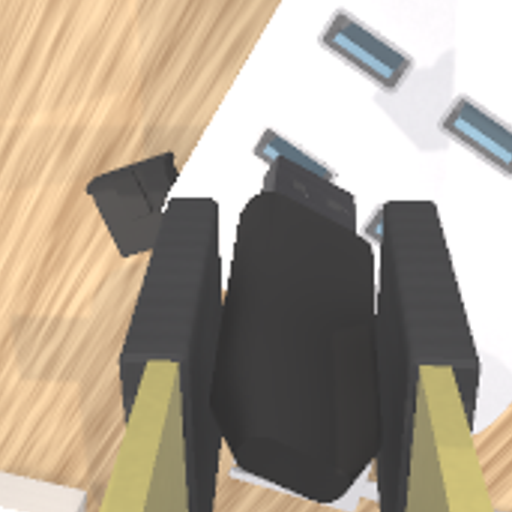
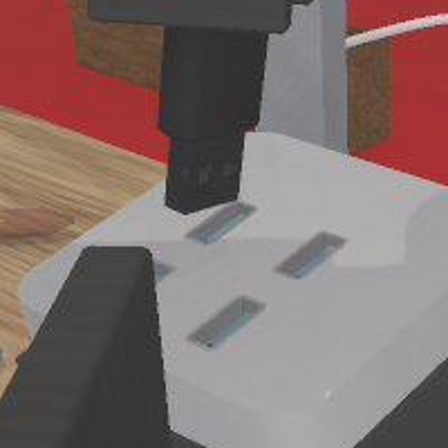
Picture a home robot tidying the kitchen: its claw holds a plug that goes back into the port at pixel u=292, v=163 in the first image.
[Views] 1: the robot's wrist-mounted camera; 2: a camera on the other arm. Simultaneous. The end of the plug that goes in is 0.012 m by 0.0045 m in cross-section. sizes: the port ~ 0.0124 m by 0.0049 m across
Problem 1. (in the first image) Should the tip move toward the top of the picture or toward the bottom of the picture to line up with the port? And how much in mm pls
down, 2.2 mm

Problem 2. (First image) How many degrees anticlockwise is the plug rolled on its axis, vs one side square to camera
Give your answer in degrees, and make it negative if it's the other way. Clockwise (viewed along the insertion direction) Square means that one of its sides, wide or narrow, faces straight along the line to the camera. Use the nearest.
-29

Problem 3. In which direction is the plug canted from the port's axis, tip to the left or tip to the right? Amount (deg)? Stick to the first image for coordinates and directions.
left, 13°

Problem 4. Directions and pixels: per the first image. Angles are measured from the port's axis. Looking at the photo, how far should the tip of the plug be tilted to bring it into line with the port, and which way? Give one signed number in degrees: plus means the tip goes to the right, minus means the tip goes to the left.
13°

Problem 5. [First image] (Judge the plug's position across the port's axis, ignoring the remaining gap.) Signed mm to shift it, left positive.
7.1 mm

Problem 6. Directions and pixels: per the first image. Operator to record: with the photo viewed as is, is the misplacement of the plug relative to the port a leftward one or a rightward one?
Rightward

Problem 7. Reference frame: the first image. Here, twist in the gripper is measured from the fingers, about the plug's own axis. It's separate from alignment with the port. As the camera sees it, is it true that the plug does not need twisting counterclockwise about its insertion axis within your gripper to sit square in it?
No

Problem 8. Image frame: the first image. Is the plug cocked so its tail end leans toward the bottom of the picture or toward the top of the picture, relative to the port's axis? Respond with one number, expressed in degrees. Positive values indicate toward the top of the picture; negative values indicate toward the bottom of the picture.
-13

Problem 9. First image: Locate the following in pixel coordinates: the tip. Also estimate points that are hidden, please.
(309, 186)

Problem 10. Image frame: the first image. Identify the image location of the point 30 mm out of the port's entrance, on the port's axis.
(229, 228)

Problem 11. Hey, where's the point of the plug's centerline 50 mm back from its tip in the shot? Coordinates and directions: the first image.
(293, 465)

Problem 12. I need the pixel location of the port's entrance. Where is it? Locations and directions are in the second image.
(226, 322)

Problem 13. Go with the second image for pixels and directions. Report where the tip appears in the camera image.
(201, 203)

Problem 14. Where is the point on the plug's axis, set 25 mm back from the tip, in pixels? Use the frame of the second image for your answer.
(216, 41)

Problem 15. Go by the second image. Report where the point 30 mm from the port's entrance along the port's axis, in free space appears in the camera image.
(191, 155)

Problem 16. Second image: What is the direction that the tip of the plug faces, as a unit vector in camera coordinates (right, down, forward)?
[-0.15, 0.86, 0.48]

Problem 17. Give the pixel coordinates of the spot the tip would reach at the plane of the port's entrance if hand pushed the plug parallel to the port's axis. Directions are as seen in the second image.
(220, 295)

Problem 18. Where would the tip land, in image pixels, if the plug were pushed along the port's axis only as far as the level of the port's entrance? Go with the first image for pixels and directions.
(338, 152)
